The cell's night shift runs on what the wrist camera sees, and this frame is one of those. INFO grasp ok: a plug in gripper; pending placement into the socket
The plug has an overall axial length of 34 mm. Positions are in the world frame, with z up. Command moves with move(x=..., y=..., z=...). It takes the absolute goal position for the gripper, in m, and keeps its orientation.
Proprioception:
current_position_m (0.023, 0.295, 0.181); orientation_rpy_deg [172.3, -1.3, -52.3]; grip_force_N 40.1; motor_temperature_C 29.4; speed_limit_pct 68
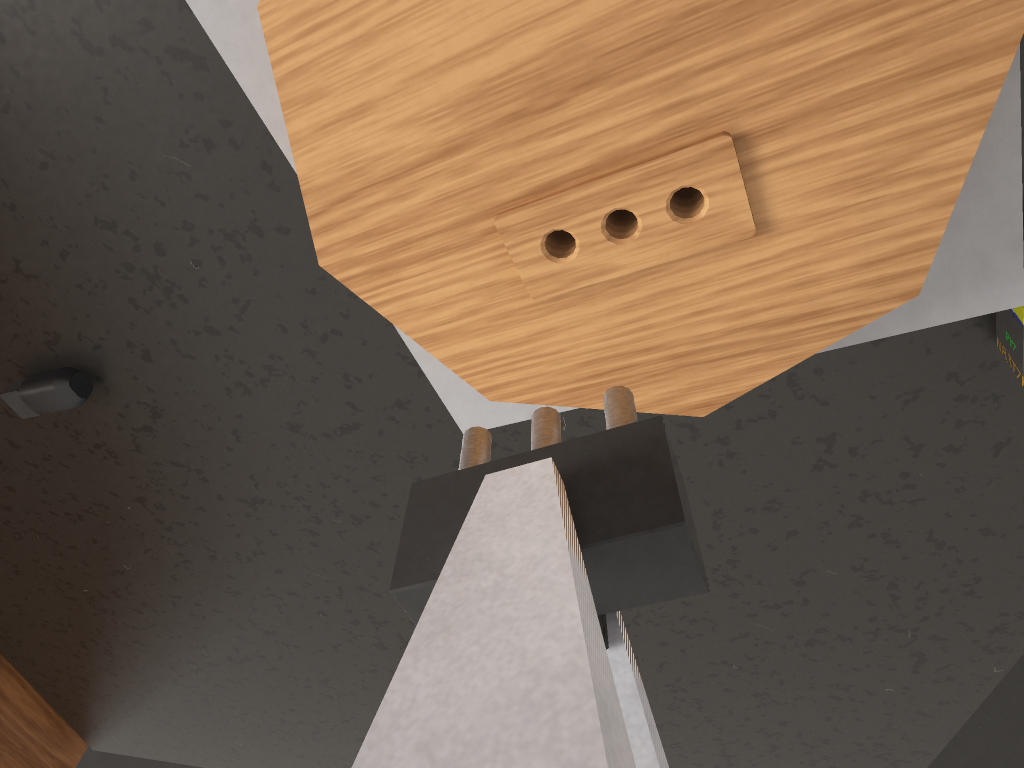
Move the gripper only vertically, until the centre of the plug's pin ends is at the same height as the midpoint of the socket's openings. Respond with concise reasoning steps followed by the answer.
Now at (0.023, 0.295, 0.181)
Move by (0.000, 0.000, -0.034)
x: 0.023 + 0.000 = 0.023
y: 0.295 + 0.000 = 0.295
z: 0.181 - 0.034 = 0.147
Answer: move(x=0.023, y=0.295, z=0.147)

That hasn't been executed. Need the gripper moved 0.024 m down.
move(x=0.023, y=0.295, z=0.157)
